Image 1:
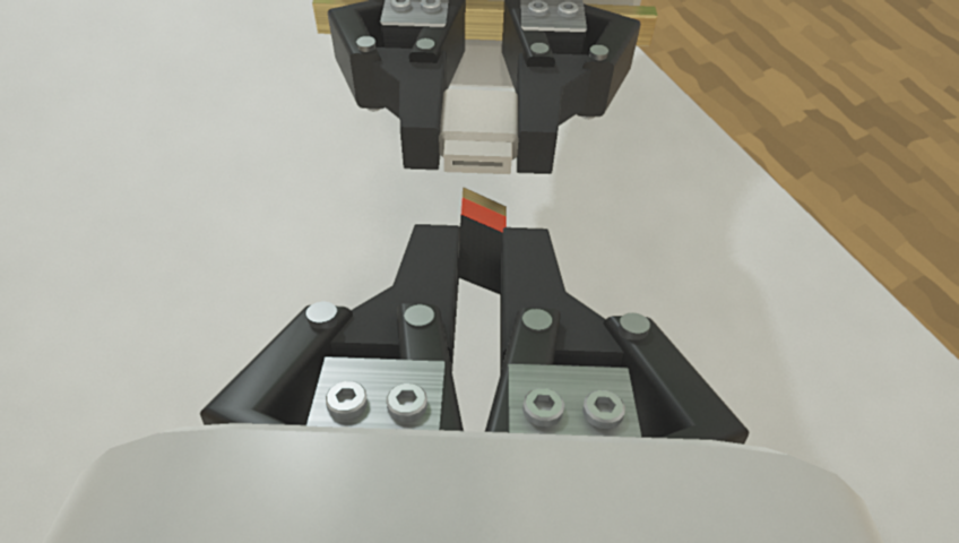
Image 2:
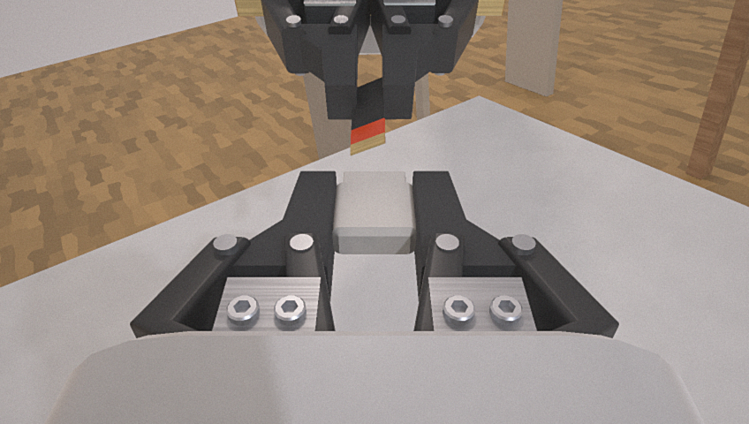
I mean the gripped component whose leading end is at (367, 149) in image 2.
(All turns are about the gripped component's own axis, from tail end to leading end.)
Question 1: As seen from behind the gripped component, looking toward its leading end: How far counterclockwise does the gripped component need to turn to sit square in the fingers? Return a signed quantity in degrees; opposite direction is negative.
26

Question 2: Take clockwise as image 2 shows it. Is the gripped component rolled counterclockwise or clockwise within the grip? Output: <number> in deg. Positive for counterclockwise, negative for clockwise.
26

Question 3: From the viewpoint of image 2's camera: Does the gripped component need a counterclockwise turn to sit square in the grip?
No
